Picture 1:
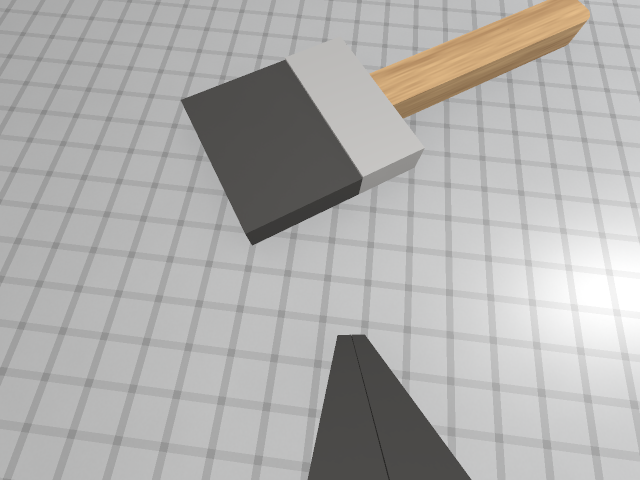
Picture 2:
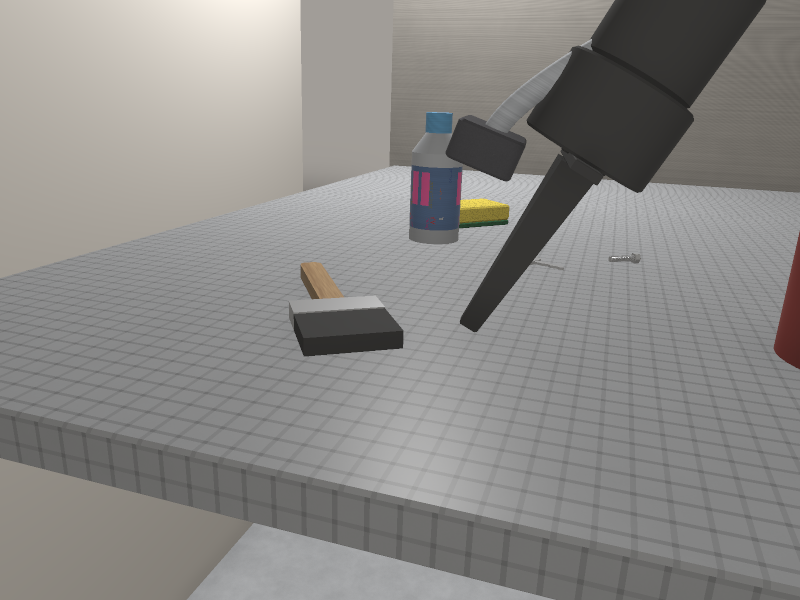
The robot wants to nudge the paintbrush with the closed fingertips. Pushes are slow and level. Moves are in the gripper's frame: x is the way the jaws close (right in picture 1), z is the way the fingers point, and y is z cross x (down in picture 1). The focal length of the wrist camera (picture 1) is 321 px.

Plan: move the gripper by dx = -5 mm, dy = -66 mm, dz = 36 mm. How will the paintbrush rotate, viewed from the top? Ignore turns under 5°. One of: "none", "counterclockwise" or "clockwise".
clockwise

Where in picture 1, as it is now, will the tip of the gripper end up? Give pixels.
[330, 147]

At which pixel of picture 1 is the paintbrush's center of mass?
[366, 105]

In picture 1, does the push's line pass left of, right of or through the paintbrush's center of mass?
Left of it

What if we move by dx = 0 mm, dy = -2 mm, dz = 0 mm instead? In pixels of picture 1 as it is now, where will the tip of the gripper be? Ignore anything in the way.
[350, 348]

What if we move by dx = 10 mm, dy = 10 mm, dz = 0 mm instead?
[380, 383]
